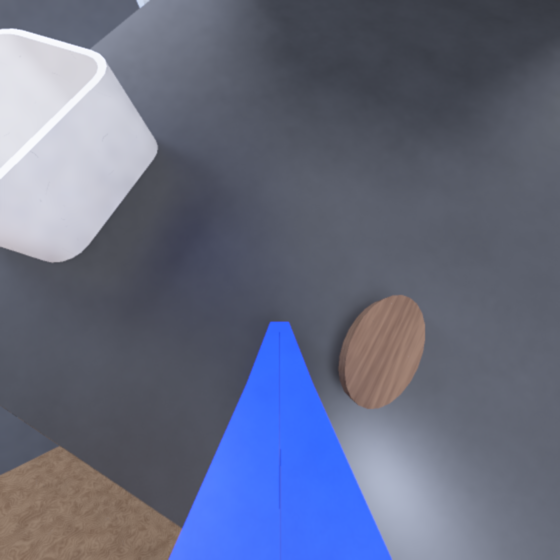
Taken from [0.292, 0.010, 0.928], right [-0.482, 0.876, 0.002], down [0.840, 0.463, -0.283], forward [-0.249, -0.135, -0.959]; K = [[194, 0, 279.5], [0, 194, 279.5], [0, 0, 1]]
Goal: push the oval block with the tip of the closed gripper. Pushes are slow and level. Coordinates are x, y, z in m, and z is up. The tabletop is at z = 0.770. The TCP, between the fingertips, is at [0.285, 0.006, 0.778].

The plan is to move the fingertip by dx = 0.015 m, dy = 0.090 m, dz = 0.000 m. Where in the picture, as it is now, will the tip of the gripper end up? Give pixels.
[385, 412]

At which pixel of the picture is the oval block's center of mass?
[380, 347]

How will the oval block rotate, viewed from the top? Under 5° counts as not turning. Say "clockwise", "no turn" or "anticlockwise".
anticlockwise
